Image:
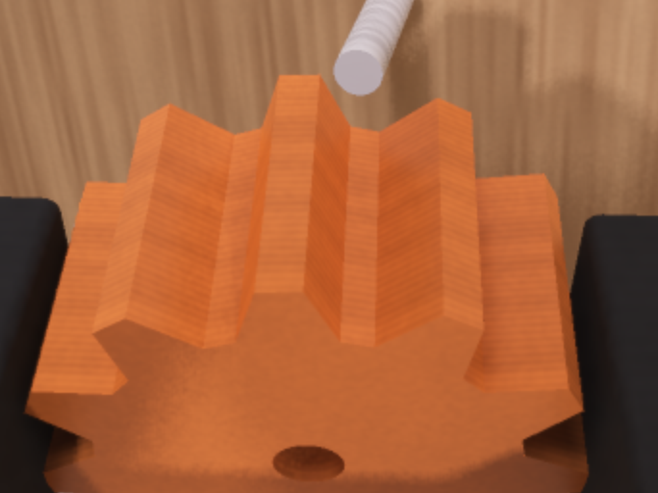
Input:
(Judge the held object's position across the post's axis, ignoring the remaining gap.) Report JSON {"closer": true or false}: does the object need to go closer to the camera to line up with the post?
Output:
{"closer": true}
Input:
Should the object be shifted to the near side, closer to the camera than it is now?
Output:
Yes
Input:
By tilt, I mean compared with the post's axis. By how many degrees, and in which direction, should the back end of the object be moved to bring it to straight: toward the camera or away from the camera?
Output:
12°, toward the camera
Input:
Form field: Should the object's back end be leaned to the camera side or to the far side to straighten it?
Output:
The back end should be leaned 12° to the camera side.
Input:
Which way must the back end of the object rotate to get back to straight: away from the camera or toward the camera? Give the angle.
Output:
Toward the camera, 12°
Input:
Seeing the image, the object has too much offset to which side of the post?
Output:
The right
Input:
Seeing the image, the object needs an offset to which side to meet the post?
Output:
The left
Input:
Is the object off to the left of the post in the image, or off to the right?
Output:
It's off to the right.
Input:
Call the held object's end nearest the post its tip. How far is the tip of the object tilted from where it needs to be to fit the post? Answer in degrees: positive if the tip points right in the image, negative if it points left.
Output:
-14°
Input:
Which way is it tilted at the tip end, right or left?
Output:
left
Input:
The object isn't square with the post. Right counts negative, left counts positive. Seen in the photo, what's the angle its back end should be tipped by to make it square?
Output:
14°
